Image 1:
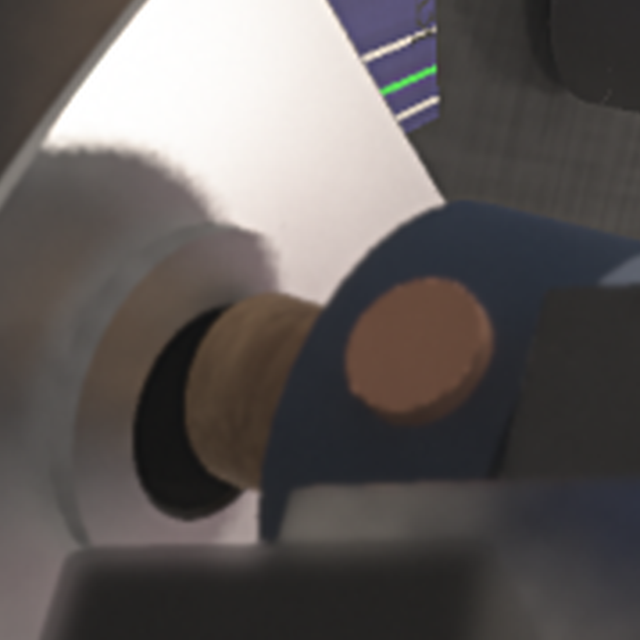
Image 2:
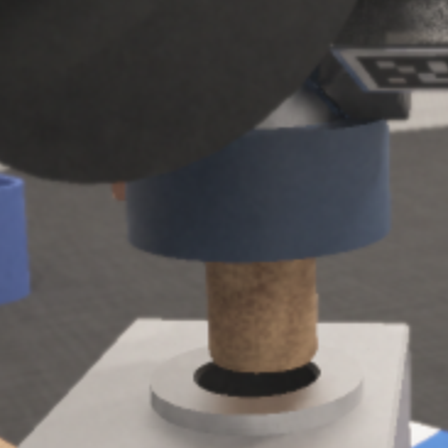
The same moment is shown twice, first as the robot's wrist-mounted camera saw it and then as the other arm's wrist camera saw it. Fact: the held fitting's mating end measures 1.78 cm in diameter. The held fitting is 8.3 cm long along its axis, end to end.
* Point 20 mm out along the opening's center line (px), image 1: (379, 478)
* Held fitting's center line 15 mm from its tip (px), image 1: (375, 429)
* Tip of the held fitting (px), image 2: (263, 354)
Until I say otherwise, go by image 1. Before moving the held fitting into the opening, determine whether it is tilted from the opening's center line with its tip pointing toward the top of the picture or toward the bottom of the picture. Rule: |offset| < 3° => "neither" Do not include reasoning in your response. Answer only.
neither
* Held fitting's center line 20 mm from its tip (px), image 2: (259, 234)
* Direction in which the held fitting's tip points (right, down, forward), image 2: [0.03, 0.99, 0.14]
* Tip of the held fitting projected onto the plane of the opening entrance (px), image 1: (237, 379)
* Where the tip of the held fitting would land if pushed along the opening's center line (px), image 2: (264, 365)
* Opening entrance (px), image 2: (256, 373)
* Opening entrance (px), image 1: (213, 414)
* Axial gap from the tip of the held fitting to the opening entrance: 1.8 mm
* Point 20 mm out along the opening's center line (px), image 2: (252, 251)
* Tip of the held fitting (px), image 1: (251, 384)
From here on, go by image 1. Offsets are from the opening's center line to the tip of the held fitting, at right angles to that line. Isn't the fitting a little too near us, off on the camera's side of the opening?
No
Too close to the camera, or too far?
Too far.
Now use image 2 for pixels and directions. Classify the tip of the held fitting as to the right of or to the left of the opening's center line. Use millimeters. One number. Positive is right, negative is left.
1.2
